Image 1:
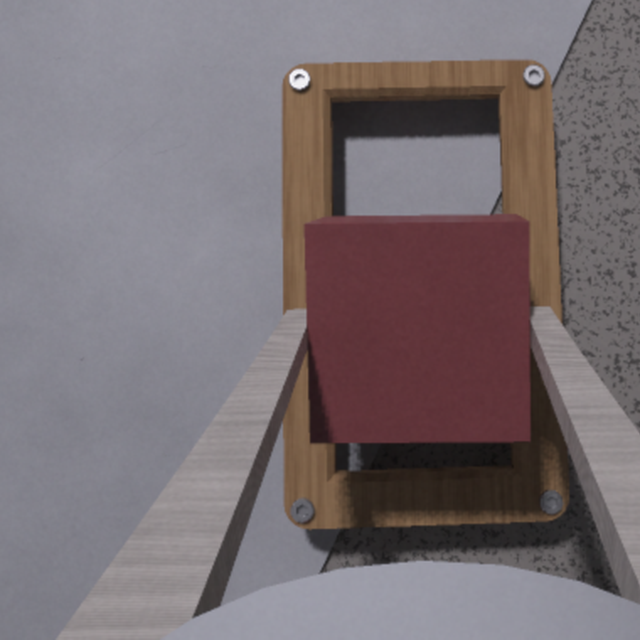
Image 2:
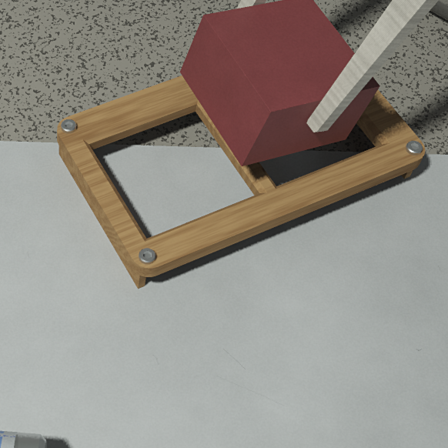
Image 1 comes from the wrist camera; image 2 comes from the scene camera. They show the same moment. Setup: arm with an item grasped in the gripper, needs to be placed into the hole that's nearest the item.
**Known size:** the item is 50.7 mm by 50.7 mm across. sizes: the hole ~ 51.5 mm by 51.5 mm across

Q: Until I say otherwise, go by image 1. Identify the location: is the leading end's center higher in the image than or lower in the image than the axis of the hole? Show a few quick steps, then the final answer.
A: Leading end at [422, 309], hole at [422, 381]
Gap along the axis ≈ 17.5 mm
Pushed straight in, it lands at [422, 310]
Its miss has a component of 71.2 px toward the top of the picture
Scale that way ≈ 3.48 px/mm
Offset = 71.2 / 3.48 = 20.5 mm
Answer: Higher

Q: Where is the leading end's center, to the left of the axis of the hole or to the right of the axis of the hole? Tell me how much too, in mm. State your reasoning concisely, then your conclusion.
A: Leading end at [422, 309], hole at [422, 381]
Gap along the axis ≈ 17.5 mm
Pushed straight in, it lands at [422, 310]
Its miss has a component of 0.0 px to the right
Scale that way ≈ 3.45 px/mm
Offset = 0.0 / 3.45 = 0.0 mm
Answer: 0.0 mm

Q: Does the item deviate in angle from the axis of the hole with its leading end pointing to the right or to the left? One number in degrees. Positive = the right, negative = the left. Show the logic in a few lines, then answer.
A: Leading end at [422, 309]
30 mm back along its center line: [418, 332]
If it were straight, that would be at [423, 307]
The difference has a component of 4.4 px to the left
At about 4.36 px/mm, that's 4.4 / 4.36 = 1.0 mm
Its rear end leans asin(1.0 / 30) = 2° that way, so its leading end points to the right
Answer: 2

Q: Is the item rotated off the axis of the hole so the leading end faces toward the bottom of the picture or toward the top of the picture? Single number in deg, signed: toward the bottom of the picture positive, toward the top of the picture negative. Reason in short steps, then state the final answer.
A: Leading end at [422, 309]
30 mm back along its center line: [418, 332]
If it were straight, that would be at [423, 307]
The difference has a component of 24.7 px toward the bottom of the picture
At about 4.39 px/mm, that's 24.7 / 4.39 = 5.6 mm
Its rear end leans asin(5.6 / 30) = 11° that way, so its leading end points toward the top of the picture
Answer: -11
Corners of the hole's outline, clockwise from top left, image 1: [331, 294], [507, 289], [514, 470], [333, 475]
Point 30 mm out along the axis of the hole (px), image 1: [422, 391]
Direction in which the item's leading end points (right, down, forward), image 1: [0.01, -0.08, 1.00]
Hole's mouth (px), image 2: [297, 117]
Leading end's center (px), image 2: [262, 105]
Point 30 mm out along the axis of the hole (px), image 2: [312, 69]
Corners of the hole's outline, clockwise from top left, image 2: [213, 95], [315, 57], [383, 141], [277, 183]
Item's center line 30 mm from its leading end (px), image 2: [289, 53]
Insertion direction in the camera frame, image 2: [0.00, 0.55, 0.83]
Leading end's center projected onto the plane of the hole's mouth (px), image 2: [254, 132]

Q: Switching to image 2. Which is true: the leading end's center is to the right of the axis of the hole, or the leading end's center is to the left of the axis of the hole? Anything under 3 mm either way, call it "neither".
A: Left

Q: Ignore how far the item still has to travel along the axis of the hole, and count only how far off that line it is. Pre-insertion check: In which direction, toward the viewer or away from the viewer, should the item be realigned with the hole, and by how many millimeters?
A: Away from the viewer, 13.9 mm

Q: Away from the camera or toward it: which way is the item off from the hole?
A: toward
